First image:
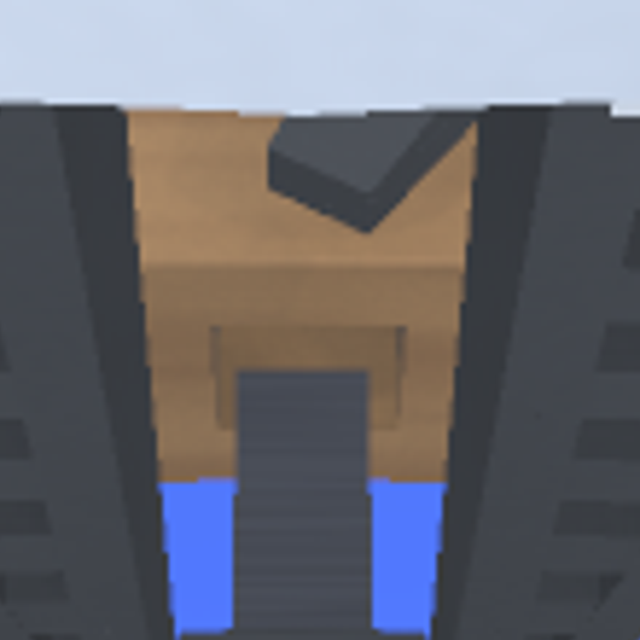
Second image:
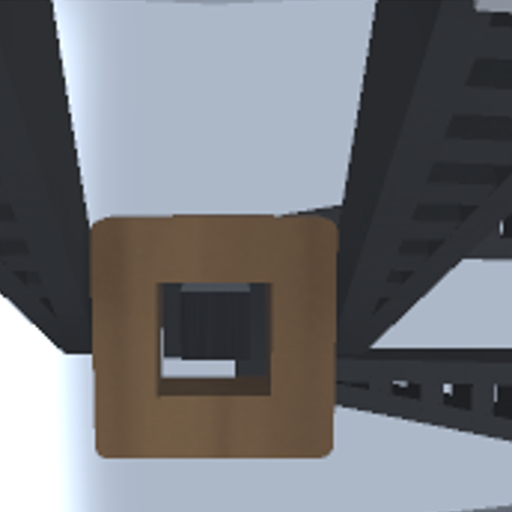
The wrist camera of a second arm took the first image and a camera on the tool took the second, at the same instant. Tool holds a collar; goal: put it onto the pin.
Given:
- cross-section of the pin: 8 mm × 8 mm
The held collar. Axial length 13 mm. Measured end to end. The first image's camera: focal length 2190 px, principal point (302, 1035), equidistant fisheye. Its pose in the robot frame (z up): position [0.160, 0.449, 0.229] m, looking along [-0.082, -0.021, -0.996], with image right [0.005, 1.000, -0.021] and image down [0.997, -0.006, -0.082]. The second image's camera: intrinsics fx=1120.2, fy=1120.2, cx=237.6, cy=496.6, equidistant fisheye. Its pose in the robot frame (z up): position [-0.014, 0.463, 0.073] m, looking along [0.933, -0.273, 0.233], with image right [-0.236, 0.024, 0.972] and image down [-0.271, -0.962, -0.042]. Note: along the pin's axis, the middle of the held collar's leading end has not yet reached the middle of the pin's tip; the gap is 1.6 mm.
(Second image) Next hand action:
It's lined up and straight, so guide it straight on.
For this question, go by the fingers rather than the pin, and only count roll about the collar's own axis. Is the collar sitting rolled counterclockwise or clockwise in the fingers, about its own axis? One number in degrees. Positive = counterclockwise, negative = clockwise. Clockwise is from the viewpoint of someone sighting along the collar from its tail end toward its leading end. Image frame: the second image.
0.0
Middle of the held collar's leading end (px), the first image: (308, 380)
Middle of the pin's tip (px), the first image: (302, 400)
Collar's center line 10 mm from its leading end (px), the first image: (308, 255)
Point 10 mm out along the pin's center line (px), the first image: (302, 273)
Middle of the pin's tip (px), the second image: (215, 326)
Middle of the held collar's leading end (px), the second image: (214, 324)
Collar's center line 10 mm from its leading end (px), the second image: (214, 336)
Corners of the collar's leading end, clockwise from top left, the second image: (102, 215), (325, 215), (321, 431), (106, 432)
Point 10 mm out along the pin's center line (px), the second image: (215, 337)
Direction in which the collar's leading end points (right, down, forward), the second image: [-0.02, -0.27, 0.96]
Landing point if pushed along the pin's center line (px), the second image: (214, 323)
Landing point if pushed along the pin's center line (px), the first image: (308, 401)
